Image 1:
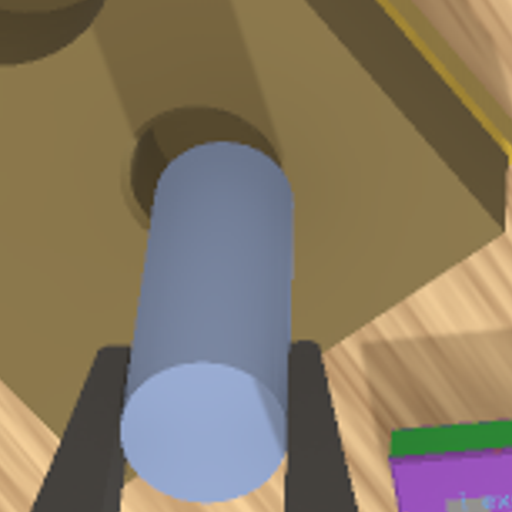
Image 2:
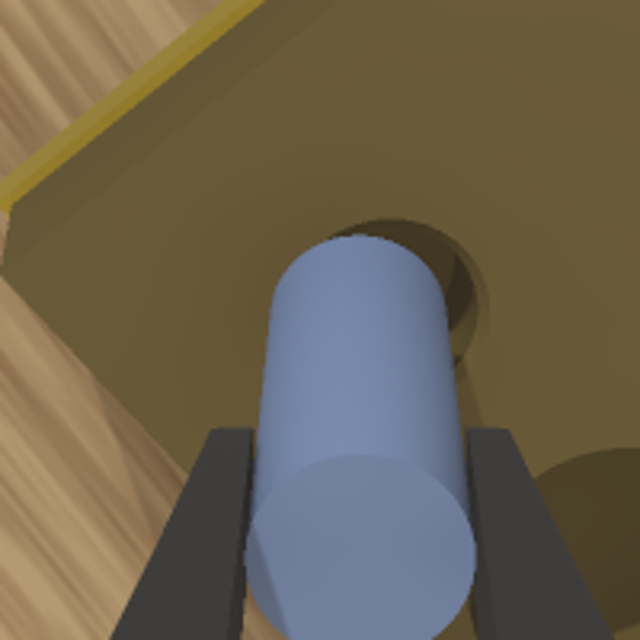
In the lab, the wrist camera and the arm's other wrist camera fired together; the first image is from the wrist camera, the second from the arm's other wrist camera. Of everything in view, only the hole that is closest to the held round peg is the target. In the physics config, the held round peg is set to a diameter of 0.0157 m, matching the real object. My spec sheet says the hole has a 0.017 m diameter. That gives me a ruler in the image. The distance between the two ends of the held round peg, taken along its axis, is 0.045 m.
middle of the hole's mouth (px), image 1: (202, 181)
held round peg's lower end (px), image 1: (224, 204)
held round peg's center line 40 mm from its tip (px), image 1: (206, 403)
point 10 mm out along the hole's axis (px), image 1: (188, 223)
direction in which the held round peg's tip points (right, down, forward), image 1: [0.00, -0.46, 0.89]
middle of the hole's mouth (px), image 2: (386, 318)
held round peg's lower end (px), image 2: (358, 319)
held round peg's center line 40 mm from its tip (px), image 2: (360, 525)
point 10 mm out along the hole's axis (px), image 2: (400, 360)
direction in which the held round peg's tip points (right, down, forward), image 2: [0.00, -0.30, 0.95]
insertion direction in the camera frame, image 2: [-0.10, -0.31, 0.95]
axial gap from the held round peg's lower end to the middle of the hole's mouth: 0.30 cm
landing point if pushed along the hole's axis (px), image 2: (354, 306)
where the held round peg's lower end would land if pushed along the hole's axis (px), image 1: (227, 192)

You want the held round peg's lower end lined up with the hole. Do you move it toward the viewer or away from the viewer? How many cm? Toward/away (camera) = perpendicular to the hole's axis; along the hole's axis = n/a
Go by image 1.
toward, 0.03 cm

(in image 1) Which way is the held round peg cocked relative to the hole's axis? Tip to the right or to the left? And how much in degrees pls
left, 6 degrees

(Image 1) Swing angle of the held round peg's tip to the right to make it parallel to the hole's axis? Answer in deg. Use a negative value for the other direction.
6

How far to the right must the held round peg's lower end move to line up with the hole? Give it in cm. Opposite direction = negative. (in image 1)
-0.31

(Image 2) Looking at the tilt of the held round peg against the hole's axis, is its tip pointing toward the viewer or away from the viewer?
away

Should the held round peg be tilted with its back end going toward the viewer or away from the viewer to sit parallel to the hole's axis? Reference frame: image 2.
away
